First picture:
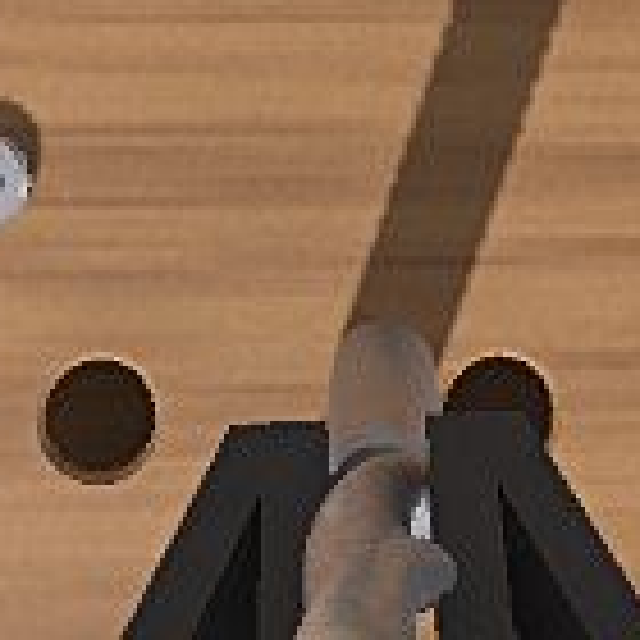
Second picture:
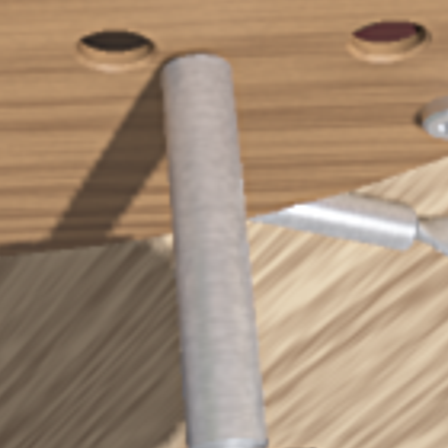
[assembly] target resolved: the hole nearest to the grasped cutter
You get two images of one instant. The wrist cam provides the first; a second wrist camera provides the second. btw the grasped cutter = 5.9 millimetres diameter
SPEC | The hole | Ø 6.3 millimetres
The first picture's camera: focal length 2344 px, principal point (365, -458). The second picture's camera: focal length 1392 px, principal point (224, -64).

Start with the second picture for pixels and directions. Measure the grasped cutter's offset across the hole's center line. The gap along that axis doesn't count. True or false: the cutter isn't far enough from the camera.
False
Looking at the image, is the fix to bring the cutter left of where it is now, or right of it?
The fix is to bring it left.
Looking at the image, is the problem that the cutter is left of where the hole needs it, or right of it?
It's right of it.
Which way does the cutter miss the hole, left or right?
right
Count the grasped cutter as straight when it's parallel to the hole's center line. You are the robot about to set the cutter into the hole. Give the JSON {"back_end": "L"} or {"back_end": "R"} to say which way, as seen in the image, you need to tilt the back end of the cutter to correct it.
{"back_end": "L"}
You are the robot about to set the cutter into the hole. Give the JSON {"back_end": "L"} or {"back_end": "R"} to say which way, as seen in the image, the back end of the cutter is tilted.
{"back_end": "R"}
